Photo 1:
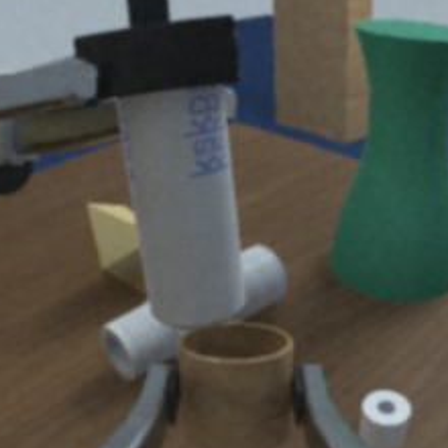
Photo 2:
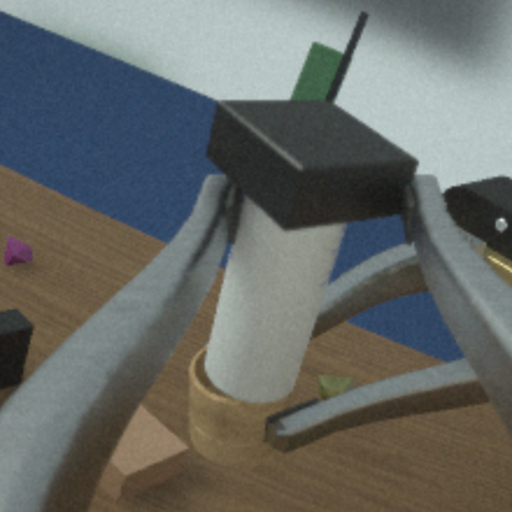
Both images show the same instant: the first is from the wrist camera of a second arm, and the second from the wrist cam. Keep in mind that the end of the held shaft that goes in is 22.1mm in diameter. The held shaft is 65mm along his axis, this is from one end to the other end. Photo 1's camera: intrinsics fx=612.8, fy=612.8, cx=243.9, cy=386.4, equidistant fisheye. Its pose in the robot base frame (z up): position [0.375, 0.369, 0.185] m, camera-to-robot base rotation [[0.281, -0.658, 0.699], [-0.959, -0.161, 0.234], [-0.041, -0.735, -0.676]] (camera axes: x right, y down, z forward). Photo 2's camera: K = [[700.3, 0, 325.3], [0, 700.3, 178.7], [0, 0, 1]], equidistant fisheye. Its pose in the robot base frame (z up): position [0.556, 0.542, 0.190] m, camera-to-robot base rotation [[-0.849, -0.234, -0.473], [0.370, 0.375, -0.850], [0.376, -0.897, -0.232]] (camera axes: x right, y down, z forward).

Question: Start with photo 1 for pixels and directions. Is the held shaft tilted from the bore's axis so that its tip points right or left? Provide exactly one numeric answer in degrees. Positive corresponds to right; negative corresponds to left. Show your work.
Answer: Tip at [198, 312]
50 mm back along its center line: [170, 96]
If it were straight, that would be at [195, 94]
The difference has a component of 23.8 px left
At about 4.73 px/mm, that's 23.8 / 4.73 = 5.0 mm
Its rear end leans asin(5.0 / 50) = 6° that way, so its tip points right
=> 6
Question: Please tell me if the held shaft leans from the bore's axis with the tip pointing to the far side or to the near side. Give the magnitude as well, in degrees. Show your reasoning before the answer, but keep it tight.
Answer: If it were straight, the held shaft would be seen about 73° from end-on
It's seen about 66° from end-on
Its rear end leans 73 - 66 = 7° to the near side, so its tip points to the far side
=> Far side, 7°
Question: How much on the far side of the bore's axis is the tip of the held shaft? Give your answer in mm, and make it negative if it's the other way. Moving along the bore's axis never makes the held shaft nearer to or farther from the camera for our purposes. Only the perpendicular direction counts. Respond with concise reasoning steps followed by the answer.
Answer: Photo 1: tip at [198, 312], bore at [235, 340]
Photo 2: tip at [248, 376], bore at [241, 369]
Let g be the gap along the axis, d the offset away from photo 1's camera, and s the offset to the right in photo 1
s ≈ -8.4 mm
In photo 1 it looks 6.6 mm out along the axis: 0.94 g + 0.34 d + 0.01 s = 6.6
In photo 2 it looks 1.9 mm across the axis (right is positive): -0.8 d - 0.6 s = 1.9
Solving: g = 5.7 mm, d = 3.9 mm
=> 3.9
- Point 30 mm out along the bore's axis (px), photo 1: [235, 210]
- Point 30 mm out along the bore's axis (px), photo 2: [247, 271]
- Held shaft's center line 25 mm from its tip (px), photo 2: [271, 294]
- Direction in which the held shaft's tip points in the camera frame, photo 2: [-0.26, 0.88, 0.40]
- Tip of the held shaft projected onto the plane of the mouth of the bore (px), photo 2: [247, 393]
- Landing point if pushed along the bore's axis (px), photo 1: [199, 335]
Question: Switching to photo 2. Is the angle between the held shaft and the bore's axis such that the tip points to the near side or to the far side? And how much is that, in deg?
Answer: Far side, 1°
